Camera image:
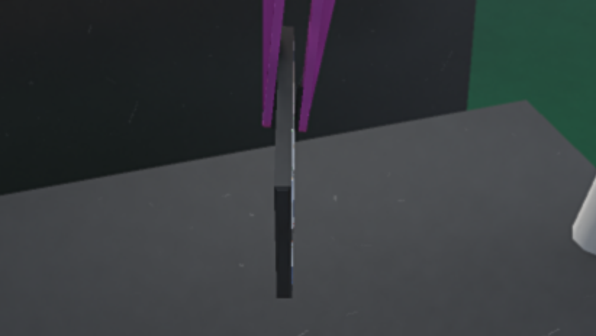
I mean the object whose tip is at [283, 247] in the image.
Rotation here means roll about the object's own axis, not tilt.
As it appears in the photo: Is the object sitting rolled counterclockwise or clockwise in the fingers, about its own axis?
counterclockwise

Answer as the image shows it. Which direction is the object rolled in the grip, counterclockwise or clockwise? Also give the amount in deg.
counterclockwise, 7°
